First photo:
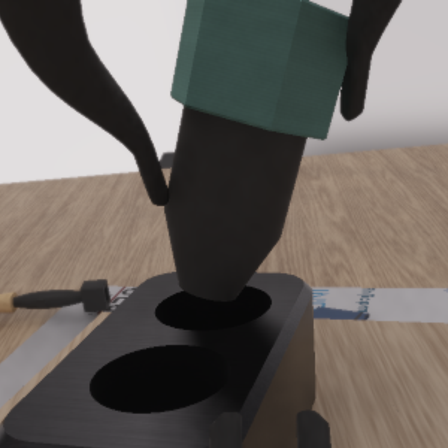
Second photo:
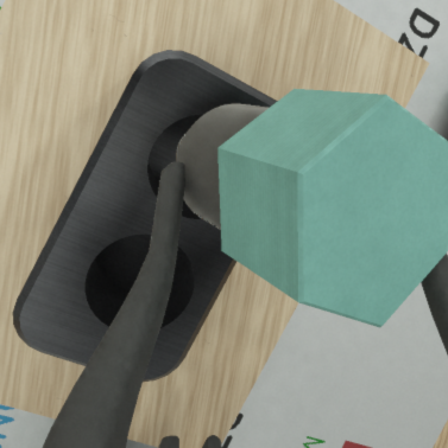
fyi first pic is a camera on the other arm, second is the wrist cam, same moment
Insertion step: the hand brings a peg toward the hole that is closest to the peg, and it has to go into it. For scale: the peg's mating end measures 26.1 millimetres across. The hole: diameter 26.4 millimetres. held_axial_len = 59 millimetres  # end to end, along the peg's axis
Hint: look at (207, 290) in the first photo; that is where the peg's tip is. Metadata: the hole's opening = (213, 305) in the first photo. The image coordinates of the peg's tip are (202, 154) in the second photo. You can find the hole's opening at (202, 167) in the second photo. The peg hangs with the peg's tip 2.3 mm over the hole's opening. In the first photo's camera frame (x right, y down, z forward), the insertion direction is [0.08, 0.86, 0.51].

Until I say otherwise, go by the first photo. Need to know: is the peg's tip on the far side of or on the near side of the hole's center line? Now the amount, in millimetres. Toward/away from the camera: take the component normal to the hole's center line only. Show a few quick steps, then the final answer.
The first photo: leading end at (207, 290), hole at (213, 305)
The second photo: leading end at (202, 154), hole at (202, 167)
Let g be the gap along the axis, d the offset away from the first photo's camera, and s the offset to the right in the first photo
s ≈ -0.9 mm
In the first photo it looks 3.6 mm out along the axis: 0.93 g + 0.38 d = 3.6
In the second photo it looks -3.0 mm out along the axis: 0.24 g - 0.8 d + 0.56 s = -3.0
Solving: g = 2.3 mm, d = 3.8 mm
Final answer: 3.8 mm to the far side

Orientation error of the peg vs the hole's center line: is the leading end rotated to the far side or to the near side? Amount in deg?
4 degrees to the near side

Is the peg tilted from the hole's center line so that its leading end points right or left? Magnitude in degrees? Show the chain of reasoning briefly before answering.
Leading end at (207, 290)
50 mm back along its center line: (262, 50)
If it were straight, that would be at (179, 43)
The difference has a component of 82.5 px right
At about 5.16 px/mm, that's 82.5 / 5.16 = 16.0 mm
Its tail end leans asin(16.0 / 50) = 19° that way, so its leading end points left
Final answer: 19 degrees left

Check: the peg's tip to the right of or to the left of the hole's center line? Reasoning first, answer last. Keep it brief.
Leading end at (207, 290), hole at (213, 305)
Gap along the axis ≈ 2.3 mm
Pushed straight in, it lands at (208, 299)
Its miss has a component of 3.8 px left
Scale that way ≈ 4.42 px/mm
Offset = 3.8 / 4.42 = 0.9 mm
Final answer: Left
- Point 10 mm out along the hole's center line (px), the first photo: (208, 262)
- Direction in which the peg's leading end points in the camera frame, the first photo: [-0.23, 0.88, 0.42]
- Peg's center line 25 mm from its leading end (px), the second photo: (257, 173)
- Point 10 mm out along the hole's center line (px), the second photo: (207, 177)
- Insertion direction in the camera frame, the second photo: [-0.25, -0.18, 0.95]
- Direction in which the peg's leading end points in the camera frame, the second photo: [-0.55, -0.15, 0.82]
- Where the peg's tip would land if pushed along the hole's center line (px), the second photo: (201, 152)
